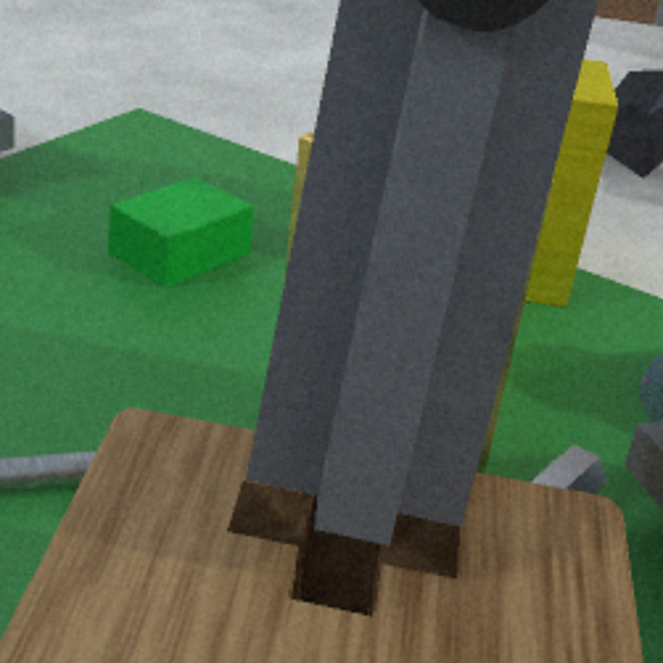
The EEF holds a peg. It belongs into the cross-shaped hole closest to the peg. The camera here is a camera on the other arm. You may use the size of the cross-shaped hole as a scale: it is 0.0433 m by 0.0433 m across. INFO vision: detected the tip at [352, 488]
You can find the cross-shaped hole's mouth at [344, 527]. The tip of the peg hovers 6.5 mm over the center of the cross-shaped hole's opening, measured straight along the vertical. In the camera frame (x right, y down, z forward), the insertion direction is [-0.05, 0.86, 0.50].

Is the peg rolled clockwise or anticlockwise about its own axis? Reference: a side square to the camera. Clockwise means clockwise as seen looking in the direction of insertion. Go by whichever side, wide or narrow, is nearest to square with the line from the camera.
anticlockwise
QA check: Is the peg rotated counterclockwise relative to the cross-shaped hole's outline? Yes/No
Yes
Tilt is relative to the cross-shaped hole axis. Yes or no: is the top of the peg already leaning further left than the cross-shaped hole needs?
no
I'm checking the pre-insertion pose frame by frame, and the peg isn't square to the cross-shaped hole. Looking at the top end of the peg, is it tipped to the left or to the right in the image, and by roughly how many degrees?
To the right, about 3°
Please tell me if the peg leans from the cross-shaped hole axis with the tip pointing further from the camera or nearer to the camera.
nearer
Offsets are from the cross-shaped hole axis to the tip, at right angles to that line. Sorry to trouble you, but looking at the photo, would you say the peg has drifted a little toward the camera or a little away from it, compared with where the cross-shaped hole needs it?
away
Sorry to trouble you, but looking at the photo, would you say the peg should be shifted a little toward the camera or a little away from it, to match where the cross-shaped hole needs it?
toward
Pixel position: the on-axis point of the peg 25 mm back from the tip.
[380, 368]
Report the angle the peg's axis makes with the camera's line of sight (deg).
66
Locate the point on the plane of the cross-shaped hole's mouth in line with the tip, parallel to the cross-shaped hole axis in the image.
[348, 514]
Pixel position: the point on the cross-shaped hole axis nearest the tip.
[349, 501]
